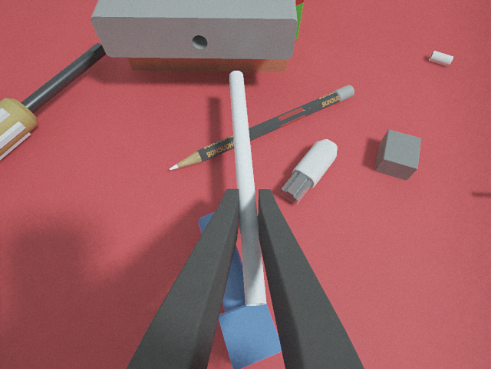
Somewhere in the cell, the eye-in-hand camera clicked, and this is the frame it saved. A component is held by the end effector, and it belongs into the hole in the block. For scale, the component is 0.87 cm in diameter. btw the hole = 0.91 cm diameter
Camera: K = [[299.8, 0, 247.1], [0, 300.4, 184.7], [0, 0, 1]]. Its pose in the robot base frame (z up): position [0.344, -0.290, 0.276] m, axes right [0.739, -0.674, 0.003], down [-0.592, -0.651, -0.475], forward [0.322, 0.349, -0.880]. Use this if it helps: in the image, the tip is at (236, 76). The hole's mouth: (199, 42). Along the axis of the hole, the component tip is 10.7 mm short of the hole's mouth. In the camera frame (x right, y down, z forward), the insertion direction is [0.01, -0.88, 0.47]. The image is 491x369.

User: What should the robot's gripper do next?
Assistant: Swing the component's back end 5° left, pivoting on its tip. Shift the component 23.7 mm left and 11.9 mm towards the camera. Then slide it straight in.
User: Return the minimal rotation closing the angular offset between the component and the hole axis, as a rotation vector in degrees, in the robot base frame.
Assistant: [0, 0, -5]
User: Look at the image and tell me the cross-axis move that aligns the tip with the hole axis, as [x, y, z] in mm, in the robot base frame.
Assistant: [-15.7, 14.7, 15.5]
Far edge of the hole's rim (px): (199, 49)
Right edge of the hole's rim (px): (207, 43)
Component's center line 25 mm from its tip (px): (238, 106)
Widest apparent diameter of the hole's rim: 16 px
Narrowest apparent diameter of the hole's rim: 13 px
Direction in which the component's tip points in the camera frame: [-0.08, -0.88, 0.47]
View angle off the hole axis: 37°
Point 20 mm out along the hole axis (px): (196, 65)
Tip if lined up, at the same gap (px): (198, 54)
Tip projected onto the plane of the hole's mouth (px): (236, 64)
